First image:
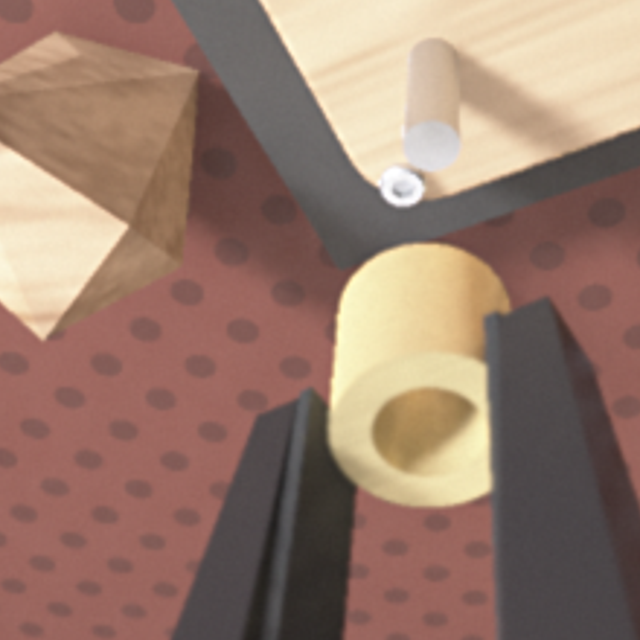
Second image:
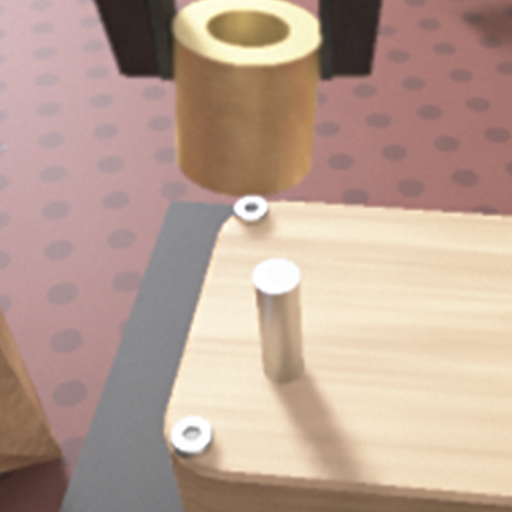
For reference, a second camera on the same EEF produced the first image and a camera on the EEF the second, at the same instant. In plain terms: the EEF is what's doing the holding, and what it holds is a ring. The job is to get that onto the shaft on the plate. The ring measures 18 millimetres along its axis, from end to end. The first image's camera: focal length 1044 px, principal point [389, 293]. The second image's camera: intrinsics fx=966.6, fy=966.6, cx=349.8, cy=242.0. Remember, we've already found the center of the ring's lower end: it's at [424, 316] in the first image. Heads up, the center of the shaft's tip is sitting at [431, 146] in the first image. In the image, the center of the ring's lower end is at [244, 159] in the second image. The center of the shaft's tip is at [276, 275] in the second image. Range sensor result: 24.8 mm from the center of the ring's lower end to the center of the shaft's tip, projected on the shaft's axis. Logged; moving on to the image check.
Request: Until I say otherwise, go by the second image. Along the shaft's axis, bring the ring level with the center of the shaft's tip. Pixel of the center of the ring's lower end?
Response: [257, 294]
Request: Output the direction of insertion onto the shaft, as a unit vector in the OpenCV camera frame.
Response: [0.00, 0.72, 0.69]
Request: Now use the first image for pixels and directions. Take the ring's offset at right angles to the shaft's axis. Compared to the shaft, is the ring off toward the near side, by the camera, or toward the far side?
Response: Toward the far side, 4.5 mm.
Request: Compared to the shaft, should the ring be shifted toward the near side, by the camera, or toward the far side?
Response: Toward the near side, 4.5 mm.
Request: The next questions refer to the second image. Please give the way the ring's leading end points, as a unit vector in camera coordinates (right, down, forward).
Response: [-0.09, 0.78, 0.62]
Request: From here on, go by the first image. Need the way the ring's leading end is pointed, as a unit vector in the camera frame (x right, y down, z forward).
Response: [0.01, -0.53, 0.85]
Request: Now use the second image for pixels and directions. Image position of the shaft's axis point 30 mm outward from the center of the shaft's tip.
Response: [263, 107]
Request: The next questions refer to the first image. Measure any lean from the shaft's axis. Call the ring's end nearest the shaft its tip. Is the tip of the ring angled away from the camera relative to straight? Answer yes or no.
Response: yes
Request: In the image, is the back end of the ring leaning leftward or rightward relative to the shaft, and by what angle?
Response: Rightward, 2°
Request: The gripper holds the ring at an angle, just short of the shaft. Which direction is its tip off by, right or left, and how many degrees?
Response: Left, 2 degrees
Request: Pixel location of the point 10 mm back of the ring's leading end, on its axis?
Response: [426, 377]
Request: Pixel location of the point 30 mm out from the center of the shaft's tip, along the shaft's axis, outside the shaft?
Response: [427, 316]
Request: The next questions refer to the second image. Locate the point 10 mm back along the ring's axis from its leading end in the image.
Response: [246, 89]
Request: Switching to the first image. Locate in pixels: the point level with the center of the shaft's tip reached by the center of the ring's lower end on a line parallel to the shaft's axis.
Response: [428, 179]
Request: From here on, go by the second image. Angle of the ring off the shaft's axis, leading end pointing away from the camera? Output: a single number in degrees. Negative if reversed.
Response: -5
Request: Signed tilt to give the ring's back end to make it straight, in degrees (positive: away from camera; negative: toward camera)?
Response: -5°
